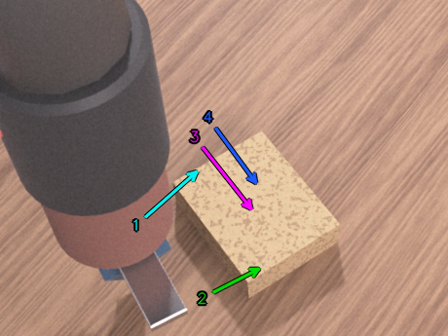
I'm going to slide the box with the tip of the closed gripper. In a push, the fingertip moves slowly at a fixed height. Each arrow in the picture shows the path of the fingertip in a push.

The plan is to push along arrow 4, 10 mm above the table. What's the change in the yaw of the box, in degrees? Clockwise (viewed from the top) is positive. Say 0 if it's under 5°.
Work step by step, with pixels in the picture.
The push goes from (216, 128) to (255, 182).
In the picture, it goes mostly down.
The center of mass is at (255, 212).
The push's line passes right of the center of mass.
Pushing down, right of the center of mass, turns it clockwise.
Answer: 12
